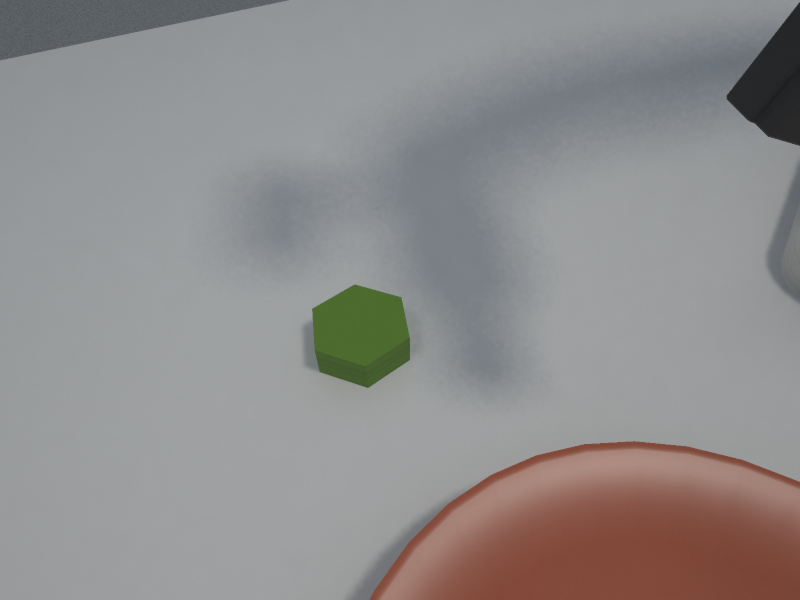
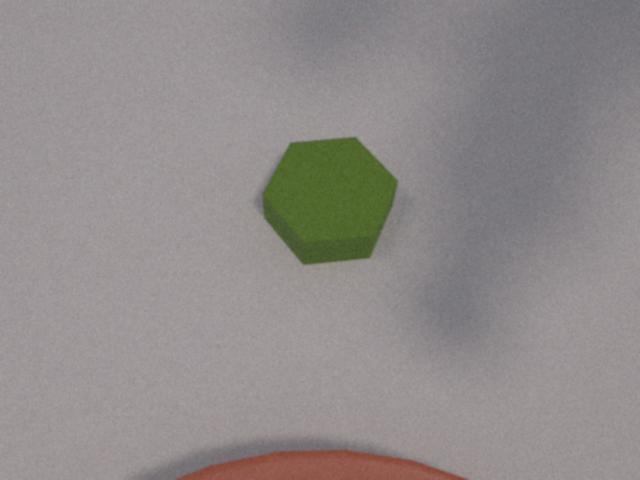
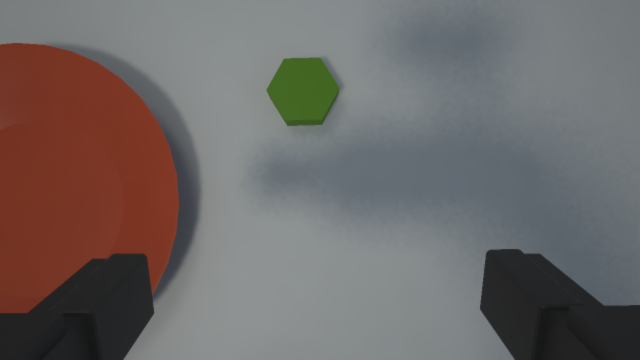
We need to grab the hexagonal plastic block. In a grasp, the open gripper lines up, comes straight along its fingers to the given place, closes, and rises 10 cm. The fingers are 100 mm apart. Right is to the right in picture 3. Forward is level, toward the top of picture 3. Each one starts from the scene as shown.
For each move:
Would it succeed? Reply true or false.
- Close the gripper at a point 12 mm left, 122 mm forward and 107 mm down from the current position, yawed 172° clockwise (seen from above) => false
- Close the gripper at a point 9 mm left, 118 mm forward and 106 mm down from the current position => false
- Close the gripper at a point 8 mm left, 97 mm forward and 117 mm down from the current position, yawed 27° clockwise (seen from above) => true
